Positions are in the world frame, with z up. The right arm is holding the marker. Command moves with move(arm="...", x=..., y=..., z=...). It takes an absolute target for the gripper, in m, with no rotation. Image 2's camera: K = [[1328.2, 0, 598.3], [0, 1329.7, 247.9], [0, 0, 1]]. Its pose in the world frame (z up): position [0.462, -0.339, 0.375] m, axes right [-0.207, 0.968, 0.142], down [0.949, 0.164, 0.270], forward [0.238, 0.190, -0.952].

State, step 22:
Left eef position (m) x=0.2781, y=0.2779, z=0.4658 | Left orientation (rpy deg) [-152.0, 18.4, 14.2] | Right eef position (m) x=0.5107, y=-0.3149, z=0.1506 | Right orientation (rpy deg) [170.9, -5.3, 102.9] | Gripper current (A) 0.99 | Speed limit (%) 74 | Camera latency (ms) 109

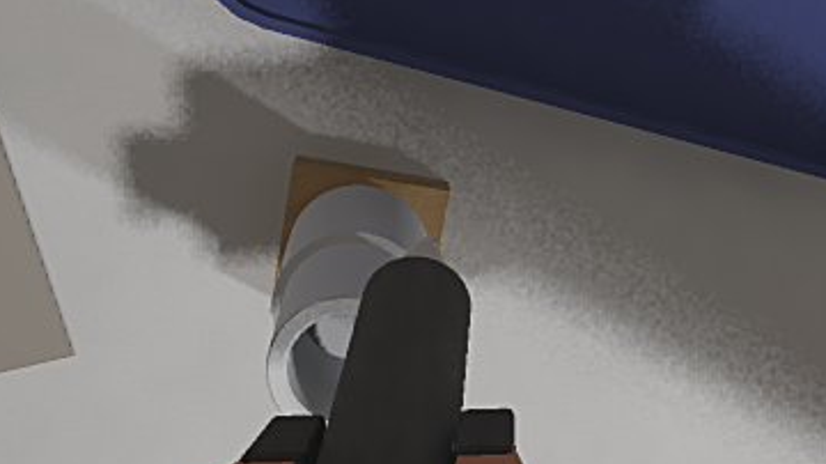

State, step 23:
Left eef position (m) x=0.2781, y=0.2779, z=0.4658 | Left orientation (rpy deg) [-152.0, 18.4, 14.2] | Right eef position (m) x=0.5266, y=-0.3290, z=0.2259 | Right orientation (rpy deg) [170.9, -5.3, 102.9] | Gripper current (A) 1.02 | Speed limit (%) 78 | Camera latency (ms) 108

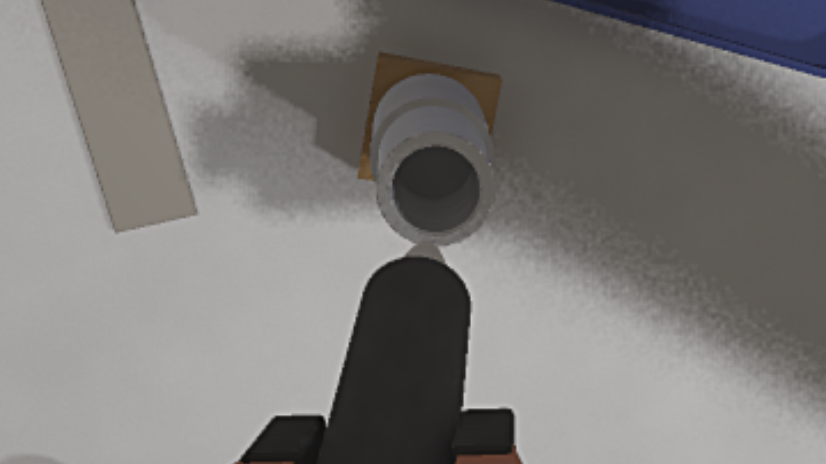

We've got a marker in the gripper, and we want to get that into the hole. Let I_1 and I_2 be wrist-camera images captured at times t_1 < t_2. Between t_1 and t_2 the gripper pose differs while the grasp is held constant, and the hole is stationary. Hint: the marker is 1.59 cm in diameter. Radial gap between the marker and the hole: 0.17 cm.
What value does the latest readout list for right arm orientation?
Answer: [170.9, -5.3, 102.9]
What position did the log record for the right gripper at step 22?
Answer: x=0.5107, y=-0.3149, z=0.1506
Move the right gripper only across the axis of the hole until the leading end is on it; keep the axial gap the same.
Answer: move(arm="right", x=0.5353, y=-0.3242, z=0.2259)
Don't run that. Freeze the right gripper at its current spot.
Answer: move(arm="right", x=0.5266, y=-0.3290, z=0.2259)
